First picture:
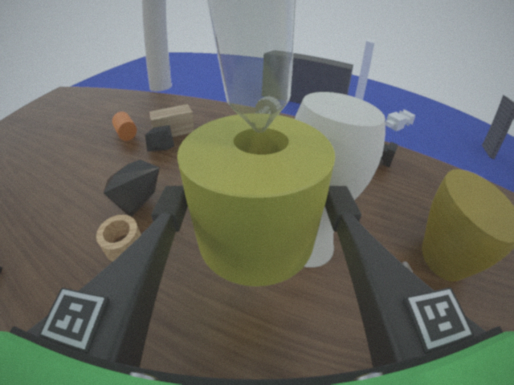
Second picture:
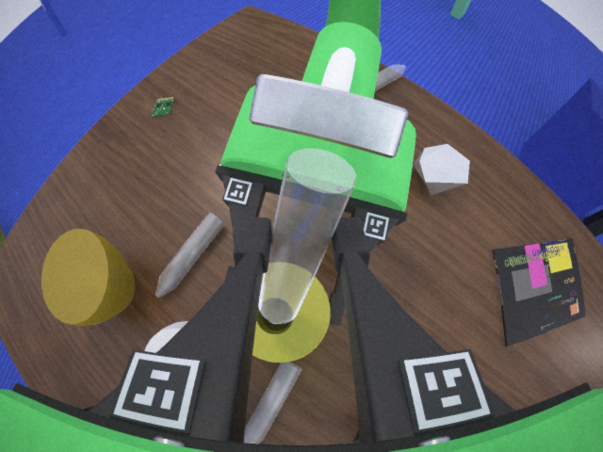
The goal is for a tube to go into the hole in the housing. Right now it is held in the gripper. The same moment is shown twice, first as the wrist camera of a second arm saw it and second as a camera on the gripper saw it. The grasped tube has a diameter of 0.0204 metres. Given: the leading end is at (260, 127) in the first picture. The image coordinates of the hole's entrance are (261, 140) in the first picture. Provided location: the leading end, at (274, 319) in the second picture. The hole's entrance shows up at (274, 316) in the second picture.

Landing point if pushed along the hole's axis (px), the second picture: (274, 319)
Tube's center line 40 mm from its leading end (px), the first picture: (254, 35)
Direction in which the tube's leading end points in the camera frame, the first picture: [0.05, 0.39, 0.92]

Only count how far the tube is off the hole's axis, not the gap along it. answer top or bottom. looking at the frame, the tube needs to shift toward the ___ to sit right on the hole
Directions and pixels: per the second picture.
top

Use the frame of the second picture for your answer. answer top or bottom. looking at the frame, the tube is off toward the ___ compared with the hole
bottom

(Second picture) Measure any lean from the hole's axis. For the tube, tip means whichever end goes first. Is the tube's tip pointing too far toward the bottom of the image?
Yes

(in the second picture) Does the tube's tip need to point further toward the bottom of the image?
No
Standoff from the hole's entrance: 4.5 mm
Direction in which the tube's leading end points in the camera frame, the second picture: [-0.20, 0.65, 0.74]

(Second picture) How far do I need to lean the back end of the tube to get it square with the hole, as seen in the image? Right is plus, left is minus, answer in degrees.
-9°

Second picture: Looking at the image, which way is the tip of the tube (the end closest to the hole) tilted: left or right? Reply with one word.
left
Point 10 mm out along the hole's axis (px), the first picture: (261, 115)
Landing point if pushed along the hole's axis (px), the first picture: (260, 137)

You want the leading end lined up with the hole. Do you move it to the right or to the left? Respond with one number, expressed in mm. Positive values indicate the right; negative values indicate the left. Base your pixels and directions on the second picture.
0.0
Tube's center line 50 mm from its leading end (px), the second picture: (289, 270)
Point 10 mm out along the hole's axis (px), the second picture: (274, 316)
